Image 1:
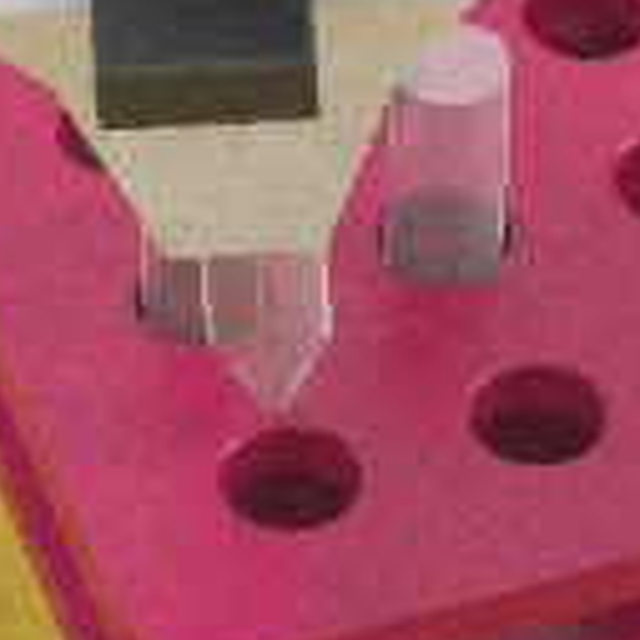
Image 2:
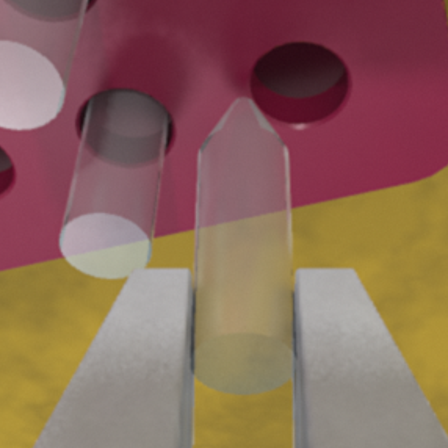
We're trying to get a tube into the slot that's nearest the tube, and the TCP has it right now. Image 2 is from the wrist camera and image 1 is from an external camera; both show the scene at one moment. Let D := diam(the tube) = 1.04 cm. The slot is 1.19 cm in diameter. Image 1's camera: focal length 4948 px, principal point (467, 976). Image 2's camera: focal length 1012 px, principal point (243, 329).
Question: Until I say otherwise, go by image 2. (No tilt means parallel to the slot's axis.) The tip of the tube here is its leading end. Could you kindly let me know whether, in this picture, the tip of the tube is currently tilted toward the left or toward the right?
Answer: The tip is tilted toward the left.

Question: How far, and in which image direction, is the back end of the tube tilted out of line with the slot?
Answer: 2° to the right

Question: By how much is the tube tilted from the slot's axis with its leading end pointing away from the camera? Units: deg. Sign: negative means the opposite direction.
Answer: -3

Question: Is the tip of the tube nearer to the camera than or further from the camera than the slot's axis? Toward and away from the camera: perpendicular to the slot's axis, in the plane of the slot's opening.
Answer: further

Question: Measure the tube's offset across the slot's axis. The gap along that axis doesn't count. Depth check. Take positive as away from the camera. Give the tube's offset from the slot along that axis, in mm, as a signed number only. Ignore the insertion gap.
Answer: +1.1
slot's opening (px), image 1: (289, 476)
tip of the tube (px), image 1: (275, 399)
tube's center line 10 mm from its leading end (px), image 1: (268, 321)
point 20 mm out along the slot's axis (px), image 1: (289, 313)
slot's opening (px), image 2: (299, 86)
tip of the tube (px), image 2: (243, 105)
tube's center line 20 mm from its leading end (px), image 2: (243, 228)
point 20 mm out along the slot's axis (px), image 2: (299, 199)
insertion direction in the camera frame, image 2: [0.03, -0.76, 0.65]
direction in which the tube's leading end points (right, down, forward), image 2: [0.00, -0.79, 0.61]
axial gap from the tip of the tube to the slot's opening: 2.5 mm
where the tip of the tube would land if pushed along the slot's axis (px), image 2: (244, 92)
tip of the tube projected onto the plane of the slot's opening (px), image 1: (275, 419)
